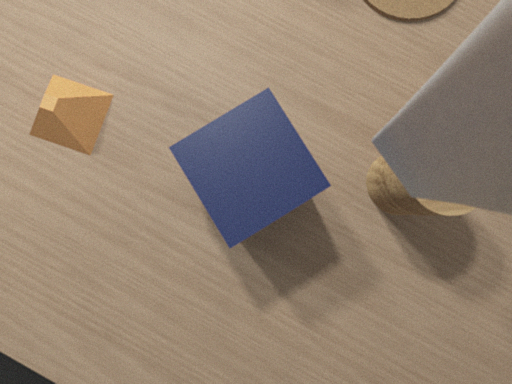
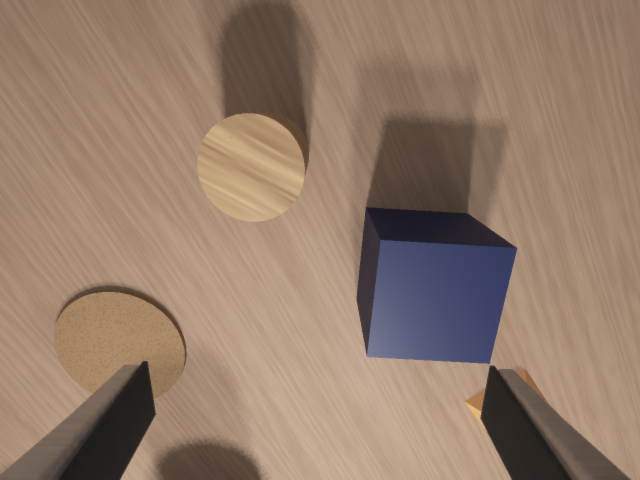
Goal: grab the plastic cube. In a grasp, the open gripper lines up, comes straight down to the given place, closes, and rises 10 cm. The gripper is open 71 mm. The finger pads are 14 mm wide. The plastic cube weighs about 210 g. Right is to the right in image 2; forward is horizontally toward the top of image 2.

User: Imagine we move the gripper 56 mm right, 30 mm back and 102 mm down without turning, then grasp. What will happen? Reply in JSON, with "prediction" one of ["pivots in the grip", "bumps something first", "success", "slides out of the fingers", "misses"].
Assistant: {"prediction": "success"}
